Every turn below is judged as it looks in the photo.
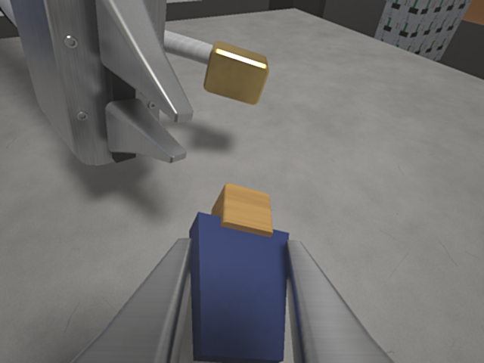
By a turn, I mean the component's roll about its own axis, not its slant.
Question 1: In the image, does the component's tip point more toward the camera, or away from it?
away
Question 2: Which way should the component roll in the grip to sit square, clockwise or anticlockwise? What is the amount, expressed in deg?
anticlockwise, 21°
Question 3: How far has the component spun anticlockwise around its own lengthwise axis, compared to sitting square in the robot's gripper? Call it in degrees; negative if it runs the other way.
-21
